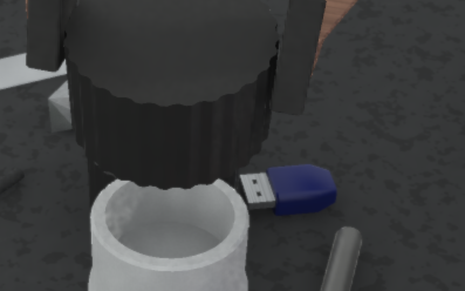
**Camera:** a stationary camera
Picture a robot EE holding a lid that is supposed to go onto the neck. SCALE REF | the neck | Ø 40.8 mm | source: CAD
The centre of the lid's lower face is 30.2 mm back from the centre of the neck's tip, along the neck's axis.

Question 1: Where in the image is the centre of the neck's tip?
(169, 213)
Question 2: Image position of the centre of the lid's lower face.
(170, 116)
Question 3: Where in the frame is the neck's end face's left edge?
(93, 212)
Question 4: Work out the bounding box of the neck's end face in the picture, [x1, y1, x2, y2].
[94, 166, 245, 266]
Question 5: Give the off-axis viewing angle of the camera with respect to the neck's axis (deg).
49
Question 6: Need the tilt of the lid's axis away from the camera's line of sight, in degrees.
46
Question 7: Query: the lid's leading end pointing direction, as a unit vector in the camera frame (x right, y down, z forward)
[0.00, 0.62, 0.78]
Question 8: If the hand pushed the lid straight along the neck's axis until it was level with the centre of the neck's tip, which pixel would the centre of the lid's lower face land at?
(168, 213)
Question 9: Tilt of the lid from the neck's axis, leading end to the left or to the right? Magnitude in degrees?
1 degree right
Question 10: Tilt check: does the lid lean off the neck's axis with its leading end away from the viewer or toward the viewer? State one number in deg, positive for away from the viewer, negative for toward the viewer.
8
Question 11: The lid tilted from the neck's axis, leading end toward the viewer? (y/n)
No
